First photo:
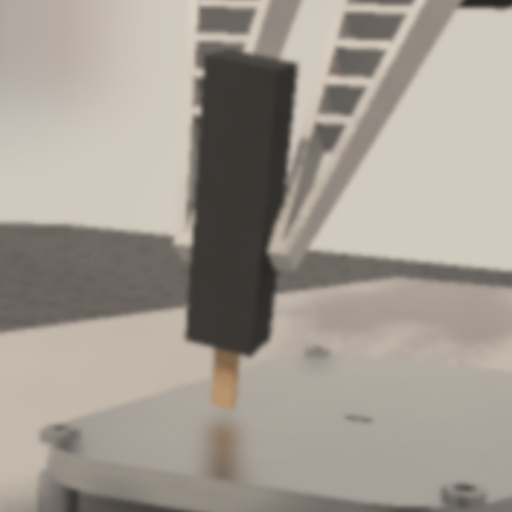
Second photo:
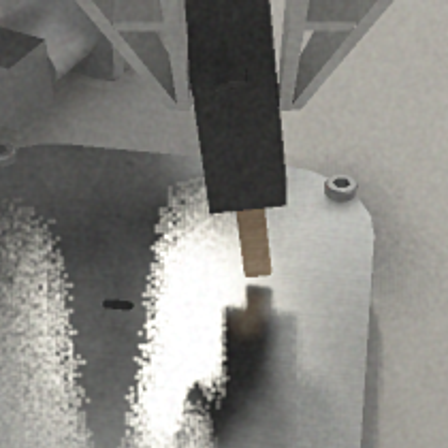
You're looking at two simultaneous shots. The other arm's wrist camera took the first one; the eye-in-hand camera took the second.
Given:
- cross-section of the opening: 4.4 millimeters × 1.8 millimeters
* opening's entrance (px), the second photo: [117, 304]
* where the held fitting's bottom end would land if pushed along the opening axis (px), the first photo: [222, 414]
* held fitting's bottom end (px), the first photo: [222, 405]
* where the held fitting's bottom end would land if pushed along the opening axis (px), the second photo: [257, 282]

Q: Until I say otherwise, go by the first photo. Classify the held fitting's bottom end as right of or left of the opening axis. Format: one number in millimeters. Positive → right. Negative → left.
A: -19.5
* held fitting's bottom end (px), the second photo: [258, 274]

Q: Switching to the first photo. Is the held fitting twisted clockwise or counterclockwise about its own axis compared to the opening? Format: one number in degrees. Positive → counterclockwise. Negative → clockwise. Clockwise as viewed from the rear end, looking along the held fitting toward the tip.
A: 5

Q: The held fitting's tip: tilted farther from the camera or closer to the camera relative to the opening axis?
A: farther

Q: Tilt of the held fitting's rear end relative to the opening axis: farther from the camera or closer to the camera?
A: closer
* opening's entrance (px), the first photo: [358, 418]
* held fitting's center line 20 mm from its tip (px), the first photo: [233, 276]
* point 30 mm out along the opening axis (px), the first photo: [367, 211]

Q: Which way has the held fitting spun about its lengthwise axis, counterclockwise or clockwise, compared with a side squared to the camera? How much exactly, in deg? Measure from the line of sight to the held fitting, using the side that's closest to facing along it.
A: Hard to tell from this view: probably between 65° clockwise and 15° clockwise. I'd look again from closer, or from another side.

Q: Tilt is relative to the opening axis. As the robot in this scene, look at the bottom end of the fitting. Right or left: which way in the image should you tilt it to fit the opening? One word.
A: right

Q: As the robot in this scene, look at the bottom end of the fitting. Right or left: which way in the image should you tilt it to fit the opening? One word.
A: right
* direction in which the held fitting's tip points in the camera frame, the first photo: [-0.14, 0.92, 0.36]
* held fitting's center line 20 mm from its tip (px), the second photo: [240, 124]

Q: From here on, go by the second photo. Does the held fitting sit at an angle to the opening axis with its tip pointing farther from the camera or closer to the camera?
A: closer

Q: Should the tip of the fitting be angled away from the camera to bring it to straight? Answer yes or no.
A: yes
